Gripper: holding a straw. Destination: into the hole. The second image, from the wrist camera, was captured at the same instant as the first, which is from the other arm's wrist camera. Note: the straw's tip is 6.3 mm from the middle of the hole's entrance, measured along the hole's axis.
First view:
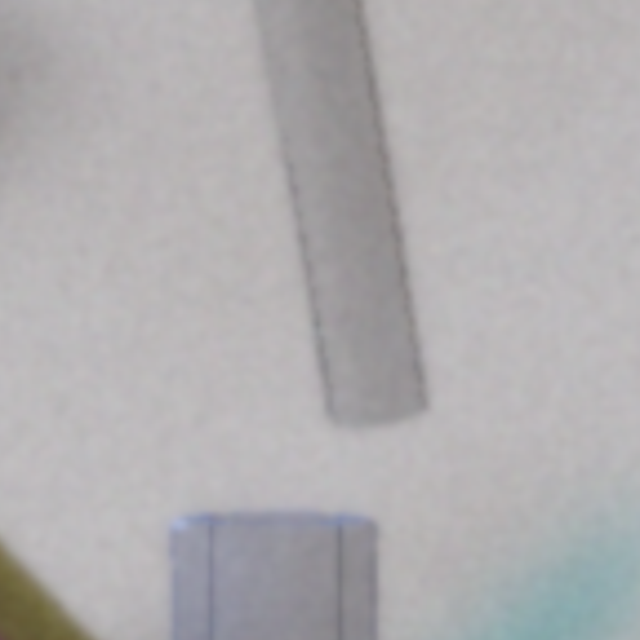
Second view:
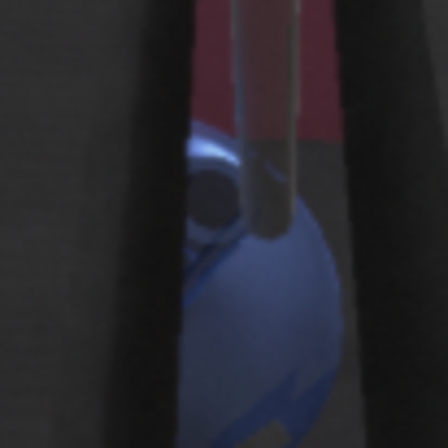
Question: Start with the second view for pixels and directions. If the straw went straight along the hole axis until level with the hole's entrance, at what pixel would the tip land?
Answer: [252, 233]
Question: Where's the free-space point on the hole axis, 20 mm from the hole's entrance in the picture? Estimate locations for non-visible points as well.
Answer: [257, 138]
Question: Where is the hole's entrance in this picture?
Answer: [211, 199]
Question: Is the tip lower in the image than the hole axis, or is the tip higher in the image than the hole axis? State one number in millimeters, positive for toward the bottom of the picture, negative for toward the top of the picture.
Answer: +4
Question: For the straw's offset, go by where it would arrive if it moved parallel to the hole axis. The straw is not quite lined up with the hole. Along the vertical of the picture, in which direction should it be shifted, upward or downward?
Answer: Upward
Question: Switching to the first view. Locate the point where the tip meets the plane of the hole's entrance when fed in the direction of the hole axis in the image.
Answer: [378, 515]
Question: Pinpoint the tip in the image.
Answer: [378, 413]
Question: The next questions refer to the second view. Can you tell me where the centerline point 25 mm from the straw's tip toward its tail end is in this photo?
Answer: [266, 133]
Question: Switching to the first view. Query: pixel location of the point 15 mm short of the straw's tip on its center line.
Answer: [338, 174]
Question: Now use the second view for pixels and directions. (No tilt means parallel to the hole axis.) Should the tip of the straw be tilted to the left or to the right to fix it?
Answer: The tip should be tilted to the left.
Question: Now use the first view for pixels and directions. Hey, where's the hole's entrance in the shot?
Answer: [274, 517]
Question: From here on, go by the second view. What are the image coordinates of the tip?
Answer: [267, 216]
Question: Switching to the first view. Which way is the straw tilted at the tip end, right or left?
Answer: Right
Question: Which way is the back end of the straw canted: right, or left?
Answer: It's canted left.
